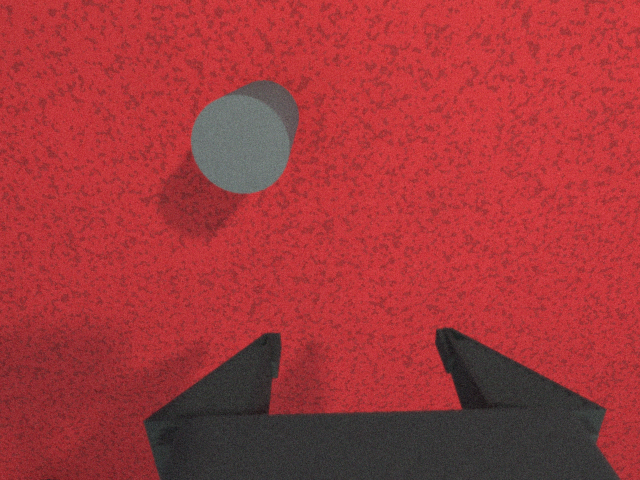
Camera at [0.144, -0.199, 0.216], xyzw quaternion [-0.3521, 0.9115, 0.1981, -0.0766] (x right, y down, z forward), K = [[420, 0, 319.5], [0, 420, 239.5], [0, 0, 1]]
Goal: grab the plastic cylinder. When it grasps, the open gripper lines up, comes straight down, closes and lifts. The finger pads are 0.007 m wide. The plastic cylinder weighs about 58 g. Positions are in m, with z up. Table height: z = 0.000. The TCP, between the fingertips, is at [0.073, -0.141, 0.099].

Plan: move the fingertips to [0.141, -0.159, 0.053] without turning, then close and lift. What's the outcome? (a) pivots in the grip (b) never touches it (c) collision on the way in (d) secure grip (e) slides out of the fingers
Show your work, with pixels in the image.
Open fingertips: [186, 141] and [323, 136]
Their height above the table: 0.053 m
Way in: clear.
The fingers overlap it by 0.018 m from their tips.
Width at the pads: 0.033 m
Once gripped, the pads press on it head-on.
Weight: about 58 g
Center of mass: [255, 128], 0.001 m horizontally from the middle of where it's gripped
The pads can hold that.
Answer: d
